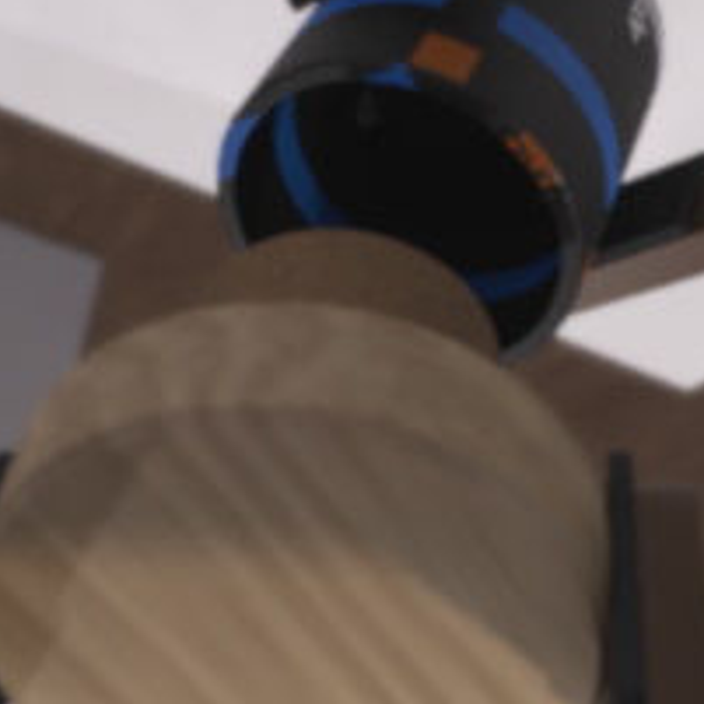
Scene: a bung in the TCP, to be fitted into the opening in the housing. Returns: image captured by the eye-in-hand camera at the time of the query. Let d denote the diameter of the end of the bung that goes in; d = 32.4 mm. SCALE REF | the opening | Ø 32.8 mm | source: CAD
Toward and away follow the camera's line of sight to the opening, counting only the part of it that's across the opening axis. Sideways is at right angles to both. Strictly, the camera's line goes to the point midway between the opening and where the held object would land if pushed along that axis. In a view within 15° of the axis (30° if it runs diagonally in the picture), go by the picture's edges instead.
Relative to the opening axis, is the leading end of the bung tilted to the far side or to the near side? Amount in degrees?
Far side, 10°
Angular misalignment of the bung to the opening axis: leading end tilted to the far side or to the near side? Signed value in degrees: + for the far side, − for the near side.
10
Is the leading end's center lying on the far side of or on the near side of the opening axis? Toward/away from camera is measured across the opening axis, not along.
Far side
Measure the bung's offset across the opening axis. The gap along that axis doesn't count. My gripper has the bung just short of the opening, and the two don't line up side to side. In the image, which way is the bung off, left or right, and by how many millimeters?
Right, 1.5 mm
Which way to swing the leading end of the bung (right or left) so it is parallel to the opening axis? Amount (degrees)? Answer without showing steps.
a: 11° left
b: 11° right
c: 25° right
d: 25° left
b
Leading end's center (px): (343, 362)
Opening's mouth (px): (394, 234)
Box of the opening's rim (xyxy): [233, 80, 562, 365]
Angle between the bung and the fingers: 0°
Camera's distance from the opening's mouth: 14.0 cm
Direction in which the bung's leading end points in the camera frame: [0.03, -0.65, 0.76]
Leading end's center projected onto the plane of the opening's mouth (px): (401, 255)
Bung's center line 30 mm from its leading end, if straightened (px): (204, 622)
